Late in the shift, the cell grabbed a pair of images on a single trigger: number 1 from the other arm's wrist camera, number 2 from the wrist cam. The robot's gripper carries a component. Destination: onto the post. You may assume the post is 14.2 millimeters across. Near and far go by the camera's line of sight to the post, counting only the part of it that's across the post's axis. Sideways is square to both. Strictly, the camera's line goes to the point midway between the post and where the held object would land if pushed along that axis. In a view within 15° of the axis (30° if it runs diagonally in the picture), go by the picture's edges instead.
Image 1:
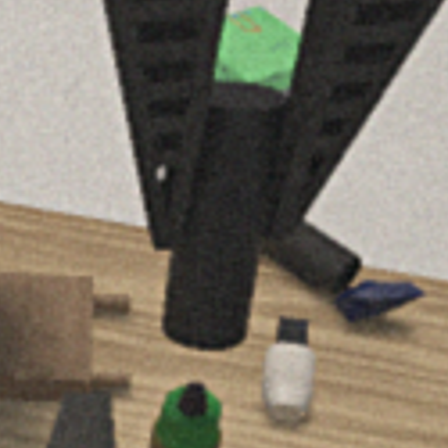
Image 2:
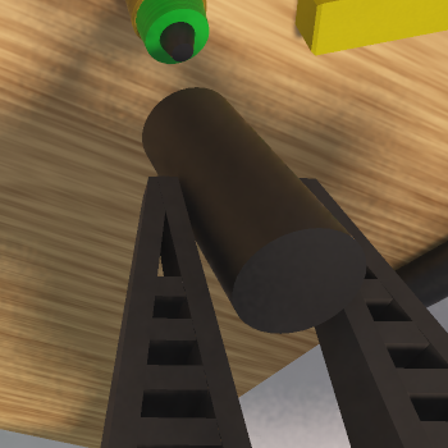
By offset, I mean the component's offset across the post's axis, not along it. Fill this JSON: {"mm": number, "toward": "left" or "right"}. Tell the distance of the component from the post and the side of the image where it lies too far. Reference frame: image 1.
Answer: {"mm": 0.8, "toward": "left"}

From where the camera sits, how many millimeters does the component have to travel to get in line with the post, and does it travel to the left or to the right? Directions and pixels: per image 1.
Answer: 0.8 mm, to the right

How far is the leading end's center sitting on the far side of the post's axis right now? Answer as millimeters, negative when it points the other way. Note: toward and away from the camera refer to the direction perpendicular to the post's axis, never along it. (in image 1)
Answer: -4.1

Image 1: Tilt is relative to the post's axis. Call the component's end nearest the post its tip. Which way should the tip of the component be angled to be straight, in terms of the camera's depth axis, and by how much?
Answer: Away from the camera, 15°

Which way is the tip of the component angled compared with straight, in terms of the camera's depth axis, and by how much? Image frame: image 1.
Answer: Toward the camera, 15°
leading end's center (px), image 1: [203, 331]
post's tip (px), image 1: [196, 387]
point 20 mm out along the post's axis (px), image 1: [210, 317]
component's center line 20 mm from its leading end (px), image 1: [217, 235]
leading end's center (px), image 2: [187, 130]
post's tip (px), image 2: [182, 52]
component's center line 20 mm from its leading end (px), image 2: [226, 183]
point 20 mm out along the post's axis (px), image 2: [204, 115]
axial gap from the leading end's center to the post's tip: 19.8 mm
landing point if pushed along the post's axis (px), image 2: [167, 67]
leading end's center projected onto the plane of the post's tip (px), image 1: [189, 400]
